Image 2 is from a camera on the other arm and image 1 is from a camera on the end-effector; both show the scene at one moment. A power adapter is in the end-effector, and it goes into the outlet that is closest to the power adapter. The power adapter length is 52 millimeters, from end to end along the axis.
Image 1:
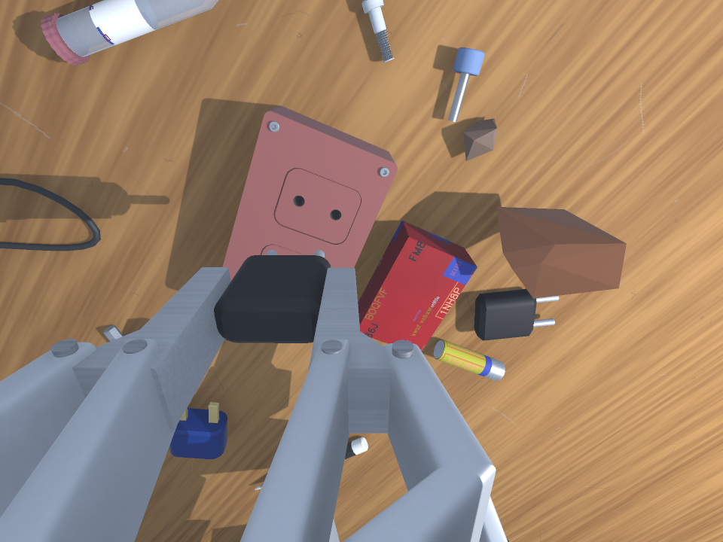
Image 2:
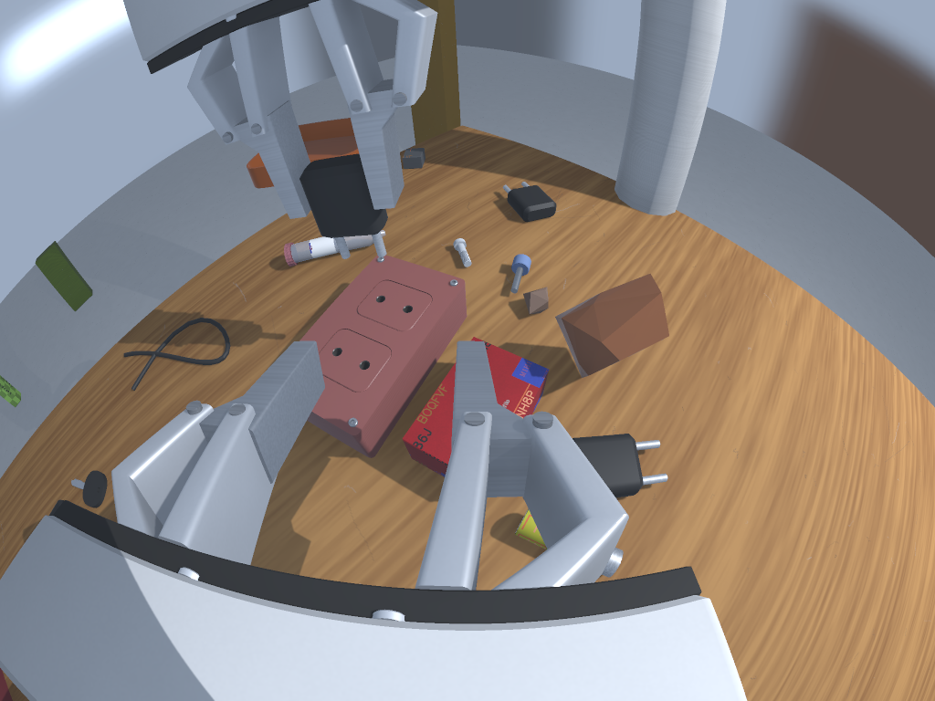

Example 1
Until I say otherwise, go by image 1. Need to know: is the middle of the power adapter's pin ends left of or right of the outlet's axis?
left
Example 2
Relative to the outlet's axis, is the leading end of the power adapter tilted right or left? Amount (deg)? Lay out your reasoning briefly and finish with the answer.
Leading end at [295, 254]
50 mm back along its center line: [268, 323]
If it were straight, that would be at [276, 326]
The difference has a component of 8.7 px left
At about 3.52 px/mm, that's 8.7 / 3.52 = 2.5 mm
Its back end leans asin(2.5 / 50) = 3° that way, so its leading end points right
=> 3° right
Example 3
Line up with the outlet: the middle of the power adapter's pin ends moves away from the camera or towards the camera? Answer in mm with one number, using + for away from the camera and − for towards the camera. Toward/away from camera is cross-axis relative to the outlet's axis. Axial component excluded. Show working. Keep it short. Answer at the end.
Image 1: leading end at [295, 254], outlet at [317, 208]
Image 2: leading end at [364, 255], outlet at [394, 303]
Let g be the gap along the axis, d the offset away from image 1's camera, and s the offset to the right in image 1
s ≈ -4.6 mm
In image 1 it looks 19.9 mm out along the axis: 0.32 g + 0.95 d + 0.04 s = 19.9
In image 2 it looks 26.6 mm out along the axis: 0.7 g - 0.56 d - 0.45 s = 26.6
Solving: g = 40.9 mm, d = 7.4 mm
=> -7.4
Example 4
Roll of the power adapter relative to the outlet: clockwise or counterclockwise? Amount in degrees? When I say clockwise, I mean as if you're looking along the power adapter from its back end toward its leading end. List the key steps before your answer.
Across its leading end, its midline runs from [267, 254] to [324, 254]
Matched to the outlet, that would run from [268, 244] to [322, 264]
So it's rolled about 22° counterclockwise
=> 22° counterclockwise
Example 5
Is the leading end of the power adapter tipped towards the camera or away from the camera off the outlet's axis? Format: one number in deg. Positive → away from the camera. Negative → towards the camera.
0
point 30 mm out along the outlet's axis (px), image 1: [313, 230]
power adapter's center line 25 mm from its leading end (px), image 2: [350, 213]
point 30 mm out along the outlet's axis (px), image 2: [383, 264]
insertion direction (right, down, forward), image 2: [0.04, 0.58, 0.81]
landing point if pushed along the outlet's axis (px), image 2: [380, 311]
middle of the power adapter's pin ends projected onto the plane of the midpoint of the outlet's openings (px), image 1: [305, 219]
